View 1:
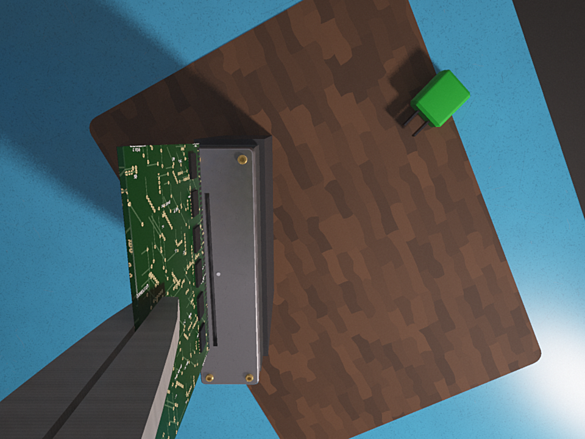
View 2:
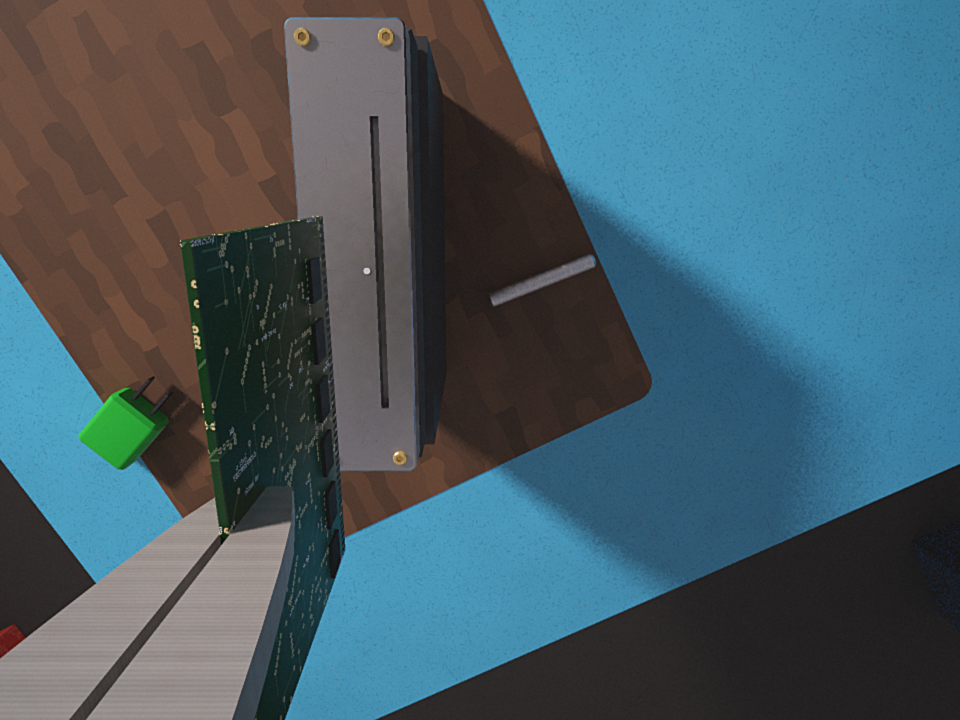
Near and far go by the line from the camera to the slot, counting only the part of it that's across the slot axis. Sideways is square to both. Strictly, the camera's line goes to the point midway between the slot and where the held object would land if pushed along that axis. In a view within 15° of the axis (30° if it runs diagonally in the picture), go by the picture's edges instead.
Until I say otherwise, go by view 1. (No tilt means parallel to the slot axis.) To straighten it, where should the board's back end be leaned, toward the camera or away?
It should be leaned away from the camera.
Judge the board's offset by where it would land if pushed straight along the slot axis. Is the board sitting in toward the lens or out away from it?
in
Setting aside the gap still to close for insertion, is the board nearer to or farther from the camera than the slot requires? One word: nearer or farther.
nearer
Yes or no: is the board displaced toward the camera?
Yes
